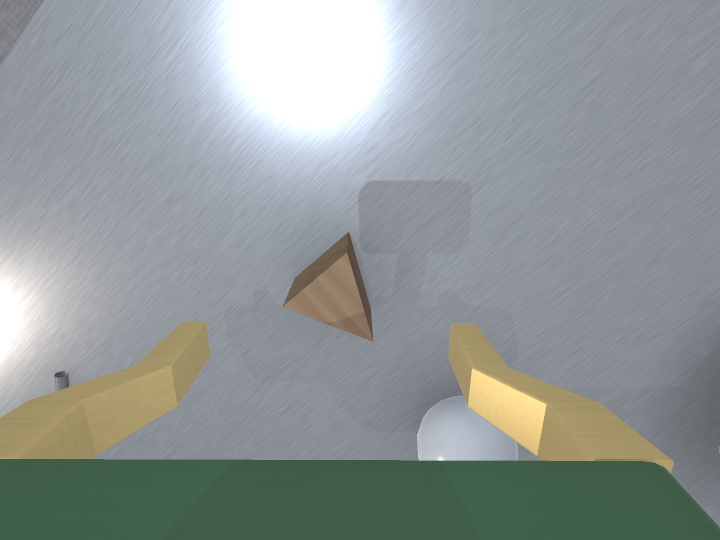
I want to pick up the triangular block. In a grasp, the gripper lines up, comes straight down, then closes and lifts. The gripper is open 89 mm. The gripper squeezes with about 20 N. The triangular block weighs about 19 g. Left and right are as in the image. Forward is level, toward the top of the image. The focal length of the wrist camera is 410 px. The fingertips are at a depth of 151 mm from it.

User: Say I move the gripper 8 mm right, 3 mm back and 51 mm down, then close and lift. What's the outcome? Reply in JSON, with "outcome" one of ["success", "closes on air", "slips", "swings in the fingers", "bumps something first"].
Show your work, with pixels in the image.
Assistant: Open fingertips: [260, 295] and [442, 296]
Their height above the table: 23 mm
Way in: clear.
The fingers overlap it by 16 mm from their tips.
Width at the pads: 39 mm
Once gripped, the pads press on it about 10° from head-on.
Weight: about 19 g
Center of mass: [336, 286], 6 mm horizontally from the middle of where it's gripped
The pads can hold that.
Answer: {"outcome": "success"}
